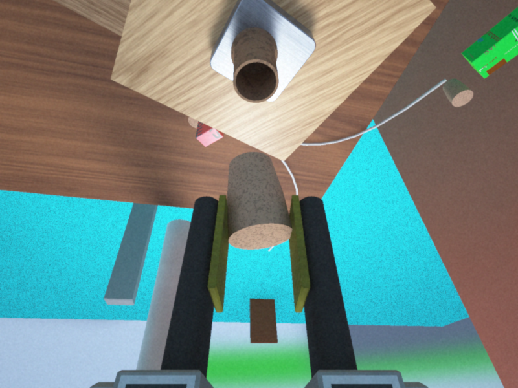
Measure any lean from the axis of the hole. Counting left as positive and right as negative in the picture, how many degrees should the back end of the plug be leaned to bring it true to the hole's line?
5.4°
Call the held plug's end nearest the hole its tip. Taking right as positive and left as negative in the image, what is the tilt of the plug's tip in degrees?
-5.4°
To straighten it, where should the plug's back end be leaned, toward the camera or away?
It should be leaned toward the camera.
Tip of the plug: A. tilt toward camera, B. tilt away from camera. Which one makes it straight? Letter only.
B
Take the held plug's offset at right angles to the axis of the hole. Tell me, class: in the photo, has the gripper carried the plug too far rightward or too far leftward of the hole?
It has carried it too far leftward.
